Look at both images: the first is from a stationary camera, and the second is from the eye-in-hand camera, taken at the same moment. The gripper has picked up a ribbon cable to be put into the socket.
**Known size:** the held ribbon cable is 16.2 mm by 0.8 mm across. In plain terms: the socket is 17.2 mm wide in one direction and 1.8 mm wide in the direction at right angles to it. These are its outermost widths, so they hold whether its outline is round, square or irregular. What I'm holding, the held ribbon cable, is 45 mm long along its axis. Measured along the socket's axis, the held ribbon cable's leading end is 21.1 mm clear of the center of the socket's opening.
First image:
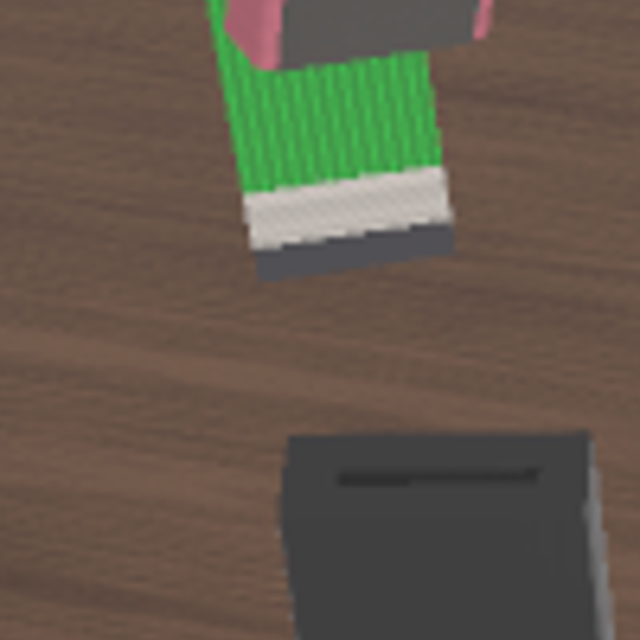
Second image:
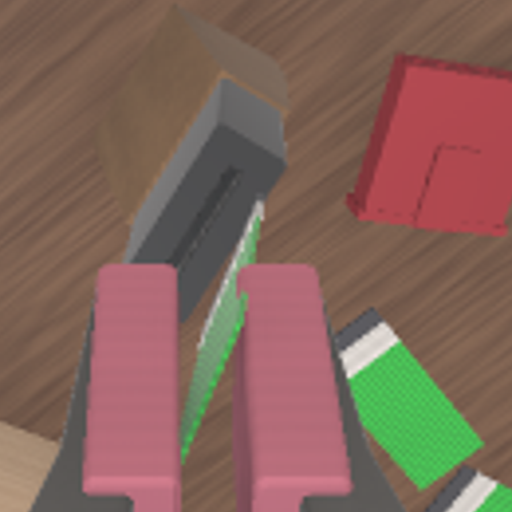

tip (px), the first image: [357, 265]
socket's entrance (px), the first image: [435, 474]
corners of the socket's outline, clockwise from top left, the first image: [333, 468], [539, 465], [537, 480], [332, 483]
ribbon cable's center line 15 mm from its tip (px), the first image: [334, 133]
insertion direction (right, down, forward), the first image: [0.06, 0.71, 0.70]
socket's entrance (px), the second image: [200, 226]
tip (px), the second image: [235, 259]
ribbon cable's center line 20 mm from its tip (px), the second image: [223, 313]
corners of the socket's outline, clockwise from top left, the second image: [230, 167], [242, 174], [171, 283], [160, 276]
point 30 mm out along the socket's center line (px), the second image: [191, 308]
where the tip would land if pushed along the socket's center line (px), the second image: [236, 206]
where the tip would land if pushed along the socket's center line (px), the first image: [382, 454]

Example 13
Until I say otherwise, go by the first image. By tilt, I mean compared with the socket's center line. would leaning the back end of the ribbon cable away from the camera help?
yes

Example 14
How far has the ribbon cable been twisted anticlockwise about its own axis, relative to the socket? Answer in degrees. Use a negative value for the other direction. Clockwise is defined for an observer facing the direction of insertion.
10

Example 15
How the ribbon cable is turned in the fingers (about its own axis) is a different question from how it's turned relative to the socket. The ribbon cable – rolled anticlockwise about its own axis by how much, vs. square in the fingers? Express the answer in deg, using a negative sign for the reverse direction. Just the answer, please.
-21

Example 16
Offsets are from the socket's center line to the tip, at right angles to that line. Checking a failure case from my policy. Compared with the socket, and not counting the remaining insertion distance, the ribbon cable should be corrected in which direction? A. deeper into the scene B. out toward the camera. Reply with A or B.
B

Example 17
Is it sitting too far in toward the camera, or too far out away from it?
Too far out away from it
